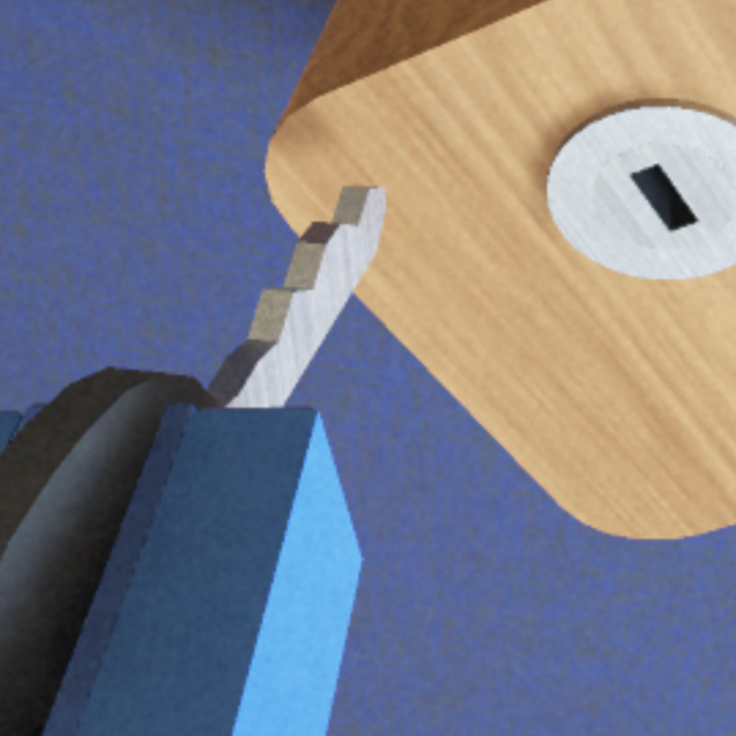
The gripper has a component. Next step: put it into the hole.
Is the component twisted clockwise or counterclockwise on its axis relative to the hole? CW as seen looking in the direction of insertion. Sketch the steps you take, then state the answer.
Across its tip, its midline runs from (359, 195) to (385, 197)
Matched to the hole, that would run from (361, 200) to (383, 192)
So it's rolled about 28° clockwise
So: Clockwise
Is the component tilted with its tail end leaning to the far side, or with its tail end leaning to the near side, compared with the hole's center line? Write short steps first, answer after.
Tip at (372, 196)
30 mm back along its center line: (202, 453)
If it were straight, that would be at (264, 506)
The difference has a component of 36.5 px to the near side
At about 8.86 px/mm, that's 36.5 / 8.86 = 4.1 mm
Its tail end leans asin(4.1 / 30) = 8° that way, so its tip points to the far side
So: Near side
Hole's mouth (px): (664, 198)
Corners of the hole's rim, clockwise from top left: (628, 174), (659, 162), (699, 221), (669, 232)
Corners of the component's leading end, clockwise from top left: (357, 184), (384, 187), (386, 208), (360, 205)
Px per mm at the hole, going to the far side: 8.1
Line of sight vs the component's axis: 40°
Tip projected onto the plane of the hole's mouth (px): (381, 170)
